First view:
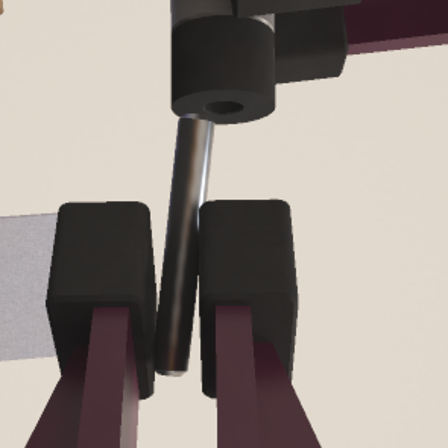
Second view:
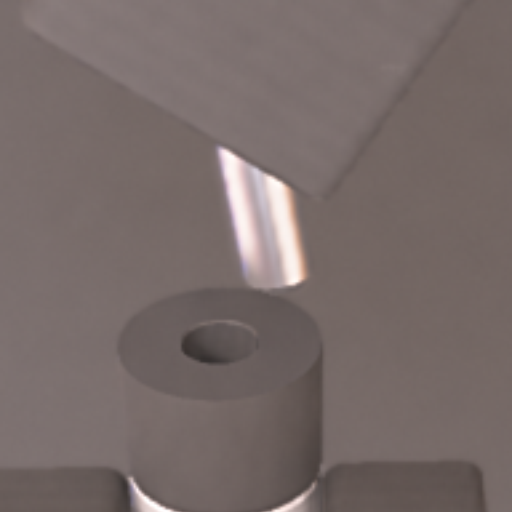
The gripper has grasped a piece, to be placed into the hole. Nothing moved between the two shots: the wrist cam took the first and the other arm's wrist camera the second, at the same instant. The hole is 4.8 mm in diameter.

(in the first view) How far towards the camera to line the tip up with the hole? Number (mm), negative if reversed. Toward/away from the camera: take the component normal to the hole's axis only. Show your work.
The first view: tip at (197, 115), hole at (223, 108)
The second view: tip at (281, 283), hole at (219, 341)
Let g be the gap along the axis, d the offset away from the first view's camera, and s the offset to the right in the first view
s ≈ -3.2 mm
In the first view it looks 0.8 mm out along the axis: 0.94 g + 0.33 d = 0.8
In the second view it looks 4.1 mm across the axis (right is positive): -1.0 d - 0.08 s = 4.1
Solving: g = 2.2 mm, d = -3.8 mm
Final answer: -3.8
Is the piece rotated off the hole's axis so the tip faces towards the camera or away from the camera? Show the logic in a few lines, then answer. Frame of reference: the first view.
If it were straight, the piece would be seen about 71° from end-on
It's seen about 81° from end-on
Its tail end leans 81 - 71 = 10° away from the camera, so its tip points towards the camera
Final answer: Towards
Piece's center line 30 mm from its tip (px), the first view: (170, 364)
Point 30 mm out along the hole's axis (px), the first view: (226, 350)
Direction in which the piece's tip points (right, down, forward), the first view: [0.11, -0.99, -0.05]
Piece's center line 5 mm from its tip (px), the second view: (267, 209)
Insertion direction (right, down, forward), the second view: [0.01, 0.74, 0.67]
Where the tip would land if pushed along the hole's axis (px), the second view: (282, 314)
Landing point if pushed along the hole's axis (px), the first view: (197, 97)
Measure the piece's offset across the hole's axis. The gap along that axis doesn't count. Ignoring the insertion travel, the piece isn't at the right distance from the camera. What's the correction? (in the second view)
Bring it closer to the camera.
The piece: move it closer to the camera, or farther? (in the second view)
Closer
